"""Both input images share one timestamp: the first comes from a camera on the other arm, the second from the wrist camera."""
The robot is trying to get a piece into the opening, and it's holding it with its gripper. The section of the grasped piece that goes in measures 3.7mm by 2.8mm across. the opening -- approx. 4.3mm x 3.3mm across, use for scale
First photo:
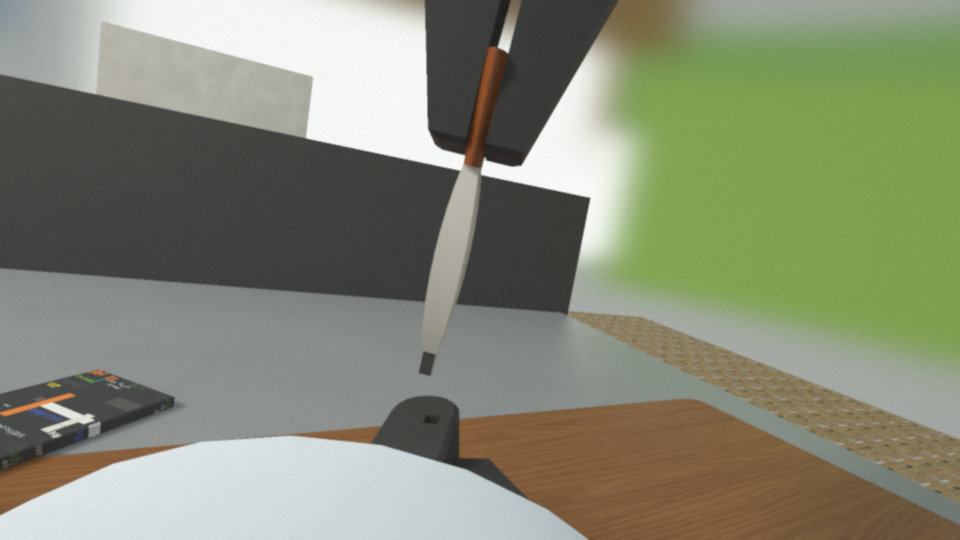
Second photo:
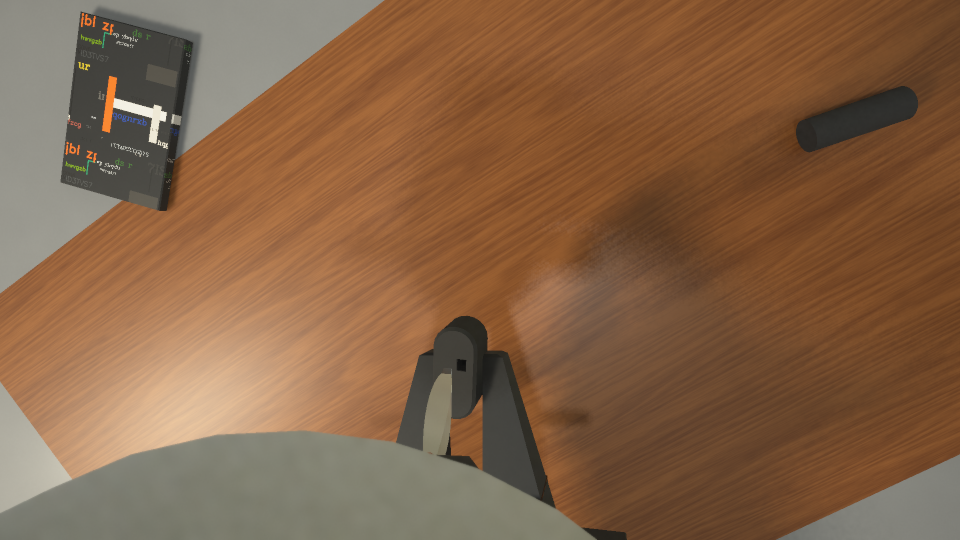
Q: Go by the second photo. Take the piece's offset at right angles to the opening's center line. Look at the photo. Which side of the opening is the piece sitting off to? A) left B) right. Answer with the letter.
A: A

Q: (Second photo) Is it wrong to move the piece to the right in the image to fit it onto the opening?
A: No

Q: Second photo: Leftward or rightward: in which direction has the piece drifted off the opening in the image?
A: Leftward

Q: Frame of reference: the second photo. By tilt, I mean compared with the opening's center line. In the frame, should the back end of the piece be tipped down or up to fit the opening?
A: up

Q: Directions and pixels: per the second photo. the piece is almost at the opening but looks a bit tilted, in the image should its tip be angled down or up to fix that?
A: its tip should be angled down.

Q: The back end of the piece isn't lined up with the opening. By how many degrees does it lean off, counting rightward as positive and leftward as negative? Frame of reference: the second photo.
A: +13°

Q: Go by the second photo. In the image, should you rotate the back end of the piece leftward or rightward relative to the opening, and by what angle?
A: Leftward, 13°

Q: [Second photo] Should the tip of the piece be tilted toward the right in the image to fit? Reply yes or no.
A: yes

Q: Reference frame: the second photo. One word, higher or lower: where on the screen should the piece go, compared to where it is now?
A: lower

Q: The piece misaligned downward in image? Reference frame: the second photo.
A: No
